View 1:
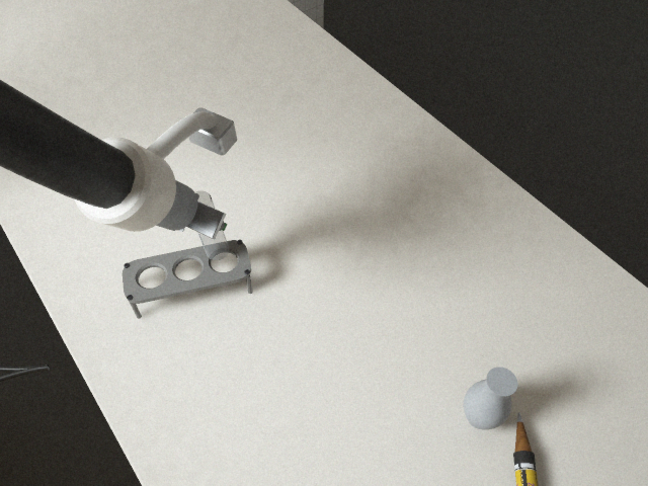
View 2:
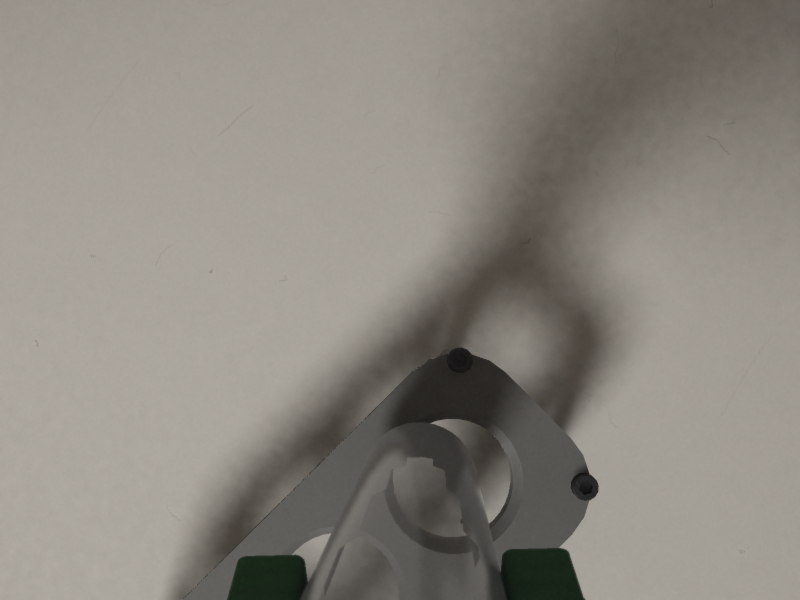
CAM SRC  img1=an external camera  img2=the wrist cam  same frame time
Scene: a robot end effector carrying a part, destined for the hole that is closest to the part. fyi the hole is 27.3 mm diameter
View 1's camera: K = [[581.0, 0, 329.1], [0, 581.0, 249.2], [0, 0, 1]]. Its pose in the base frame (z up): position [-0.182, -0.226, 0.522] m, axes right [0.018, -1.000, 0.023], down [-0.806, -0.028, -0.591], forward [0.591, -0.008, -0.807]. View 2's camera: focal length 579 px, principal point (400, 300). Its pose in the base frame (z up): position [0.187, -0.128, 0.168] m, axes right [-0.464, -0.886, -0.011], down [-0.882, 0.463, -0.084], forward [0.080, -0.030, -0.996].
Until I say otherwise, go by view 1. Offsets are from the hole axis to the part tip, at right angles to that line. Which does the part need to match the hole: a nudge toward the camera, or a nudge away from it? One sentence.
It needs a nudge toward the camera.
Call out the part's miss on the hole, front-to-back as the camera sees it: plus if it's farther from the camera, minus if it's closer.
+7.2 mm
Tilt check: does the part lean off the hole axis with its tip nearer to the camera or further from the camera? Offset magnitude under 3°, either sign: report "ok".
ok
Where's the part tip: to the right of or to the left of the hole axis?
Left
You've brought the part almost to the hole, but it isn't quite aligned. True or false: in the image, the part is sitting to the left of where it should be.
True
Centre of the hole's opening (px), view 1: (223, 260)
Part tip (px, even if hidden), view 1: (218, 251)
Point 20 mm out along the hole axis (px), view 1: (221, 248)
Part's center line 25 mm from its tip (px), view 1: (212, 236)
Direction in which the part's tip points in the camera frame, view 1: [0.06, 0.56, 0.83]
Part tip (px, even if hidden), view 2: (419, 477)
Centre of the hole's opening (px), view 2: (453, 481)
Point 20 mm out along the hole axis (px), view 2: (462, 506)
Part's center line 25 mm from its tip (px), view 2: (415, 521)
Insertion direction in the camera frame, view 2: [0.01, 0.08, 1.00]
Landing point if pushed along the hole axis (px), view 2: (419, 470)
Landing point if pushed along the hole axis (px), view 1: (219, 255)
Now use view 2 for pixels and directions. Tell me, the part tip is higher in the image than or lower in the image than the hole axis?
Higher
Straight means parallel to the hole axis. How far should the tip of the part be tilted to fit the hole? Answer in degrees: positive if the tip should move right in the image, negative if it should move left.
-3°
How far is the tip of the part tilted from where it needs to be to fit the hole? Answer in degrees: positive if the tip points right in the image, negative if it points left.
+3°
